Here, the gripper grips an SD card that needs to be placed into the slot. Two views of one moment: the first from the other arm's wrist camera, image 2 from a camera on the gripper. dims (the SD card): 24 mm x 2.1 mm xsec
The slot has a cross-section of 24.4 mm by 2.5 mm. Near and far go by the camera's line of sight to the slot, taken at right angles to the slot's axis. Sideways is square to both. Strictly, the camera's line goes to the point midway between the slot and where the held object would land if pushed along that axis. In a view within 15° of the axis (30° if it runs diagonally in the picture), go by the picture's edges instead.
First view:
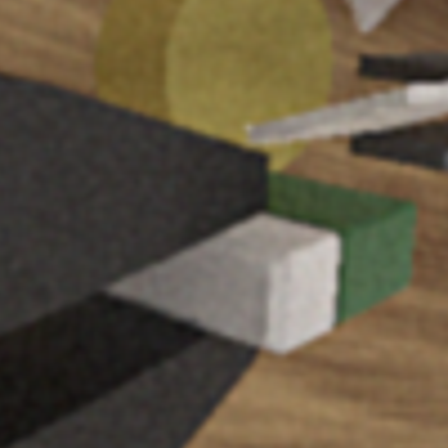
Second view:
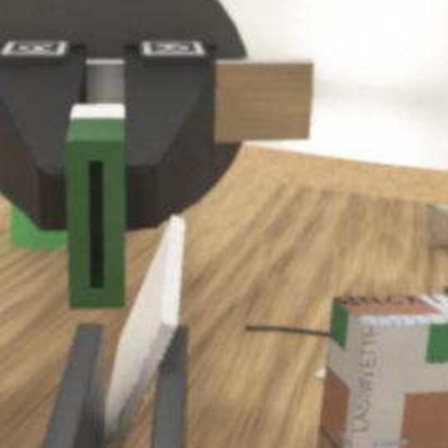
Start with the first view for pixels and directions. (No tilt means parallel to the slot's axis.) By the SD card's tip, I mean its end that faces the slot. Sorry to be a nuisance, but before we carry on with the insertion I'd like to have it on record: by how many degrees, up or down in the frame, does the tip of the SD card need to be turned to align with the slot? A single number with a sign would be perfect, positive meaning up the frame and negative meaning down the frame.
-5°

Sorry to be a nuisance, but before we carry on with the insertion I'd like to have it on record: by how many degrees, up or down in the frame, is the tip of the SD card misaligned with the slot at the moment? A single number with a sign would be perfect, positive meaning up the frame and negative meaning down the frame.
+5°

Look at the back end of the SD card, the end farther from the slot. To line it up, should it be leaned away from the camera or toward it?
Toward it

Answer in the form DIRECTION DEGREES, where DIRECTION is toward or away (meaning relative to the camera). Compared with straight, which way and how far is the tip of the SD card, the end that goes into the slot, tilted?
toward 3

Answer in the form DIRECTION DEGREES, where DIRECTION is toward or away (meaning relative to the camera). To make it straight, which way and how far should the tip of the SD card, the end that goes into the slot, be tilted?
away 3

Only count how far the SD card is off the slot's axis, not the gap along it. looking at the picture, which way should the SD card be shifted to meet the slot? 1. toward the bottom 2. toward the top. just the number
1

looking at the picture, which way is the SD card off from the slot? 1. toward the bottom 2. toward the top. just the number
2
